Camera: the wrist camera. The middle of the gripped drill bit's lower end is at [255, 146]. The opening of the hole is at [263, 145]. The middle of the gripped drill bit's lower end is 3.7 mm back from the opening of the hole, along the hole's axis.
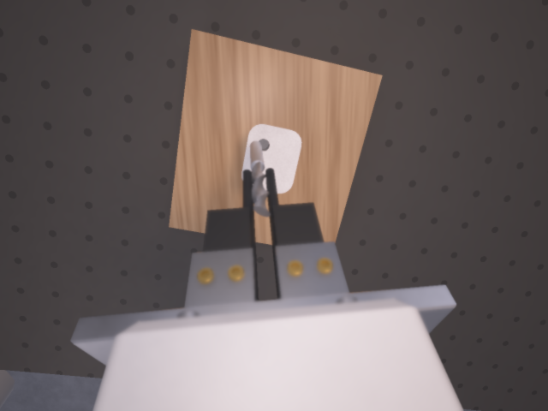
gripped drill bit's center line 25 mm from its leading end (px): [257, 162]
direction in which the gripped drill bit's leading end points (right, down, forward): [-0.09, -0.49, 0.87]
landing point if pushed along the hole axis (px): [255, 145]

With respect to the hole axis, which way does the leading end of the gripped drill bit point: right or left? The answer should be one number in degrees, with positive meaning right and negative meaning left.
-2

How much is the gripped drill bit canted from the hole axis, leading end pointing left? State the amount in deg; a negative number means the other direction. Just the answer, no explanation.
+2

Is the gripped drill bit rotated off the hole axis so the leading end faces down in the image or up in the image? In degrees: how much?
14 degrees up

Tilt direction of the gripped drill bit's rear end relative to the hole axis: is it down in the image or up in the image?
down
